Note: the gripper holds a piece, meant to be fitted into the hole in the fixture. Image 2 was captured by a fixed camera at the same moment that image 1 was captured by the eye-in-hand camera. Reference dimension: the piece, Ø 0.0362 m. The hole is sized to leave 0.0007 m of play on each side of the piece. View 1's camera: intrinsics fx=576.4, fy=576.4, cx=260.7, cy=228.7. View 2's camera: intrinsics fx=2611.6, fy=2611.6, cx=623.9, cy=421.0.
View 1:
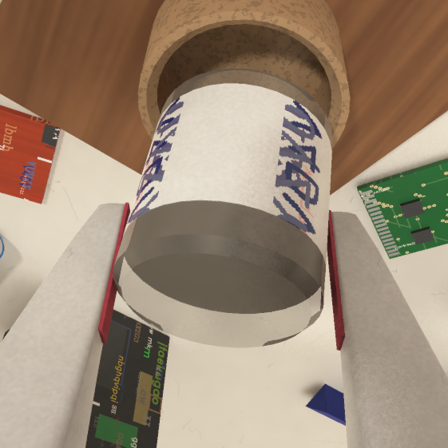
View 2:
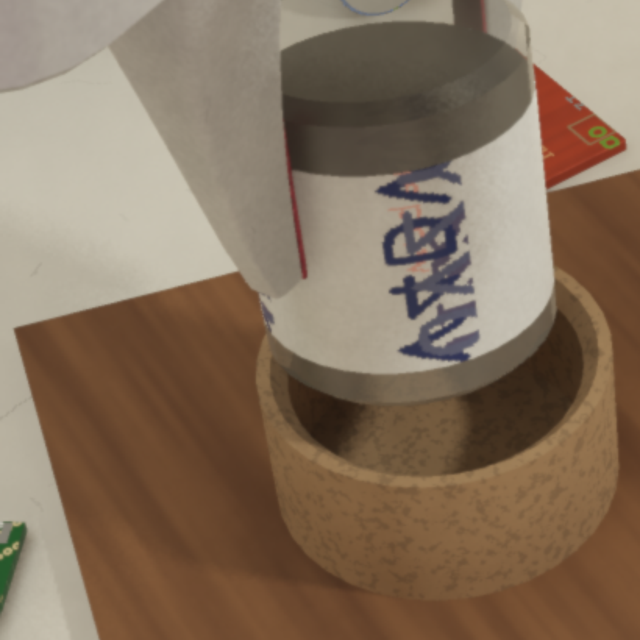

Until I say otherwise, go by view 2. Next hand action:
Tilt the piece's tail end 8.3° nearer to the camera, pivoting on its leading end. Move the piece 0.0022 m to the right and 0.0009 m nearer to the camera. Then guide it straight in.
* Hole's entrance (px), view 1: (244, 110)
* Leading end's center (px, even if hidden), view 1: (247, 132)
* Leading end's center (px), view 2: (413, 329)
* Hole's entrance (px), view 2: (434, 357)
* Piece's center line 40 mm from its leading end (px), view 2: (374, 46)
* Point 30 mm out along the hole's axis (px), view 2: (412, 174)
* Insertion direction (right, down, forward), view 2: [0.03, 0.70, 0.71]
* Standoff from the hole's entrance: 0.0045 m
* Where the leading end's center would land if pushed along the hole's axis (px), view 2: (416, 355)
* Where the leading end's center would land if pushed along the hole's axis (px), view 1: (247, 118)

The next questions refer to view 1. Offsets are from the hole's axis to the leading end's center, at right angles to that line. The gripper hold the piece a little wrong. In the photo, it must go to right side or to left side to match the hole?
Left side

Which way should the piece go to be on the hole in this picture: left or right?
left
